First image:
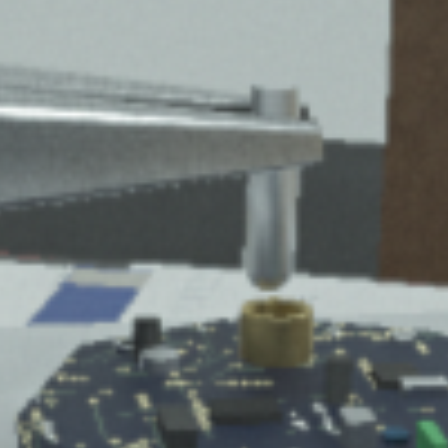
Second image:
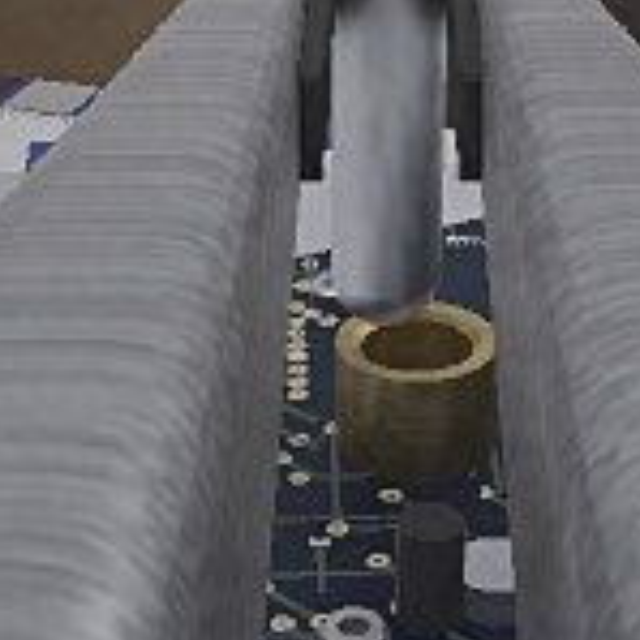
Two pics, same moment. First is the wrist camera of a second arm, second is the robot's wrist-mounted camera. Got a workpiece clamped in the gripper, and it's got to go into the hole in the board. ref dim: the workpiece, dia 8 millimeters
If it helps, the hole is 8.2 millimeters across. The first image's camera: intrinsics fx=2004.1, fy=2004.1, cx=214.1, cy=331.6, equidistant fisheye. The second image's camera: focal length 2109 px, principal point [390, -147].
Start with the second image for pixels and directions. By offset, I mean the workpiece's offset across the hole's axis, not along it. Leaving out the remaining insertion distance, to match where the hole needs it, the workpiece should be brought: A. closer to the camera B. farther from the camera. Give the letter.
B
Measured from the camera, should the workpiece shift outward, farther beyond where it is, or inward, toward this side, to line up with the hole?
Outward
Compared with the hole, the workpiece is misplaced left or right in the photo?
Left
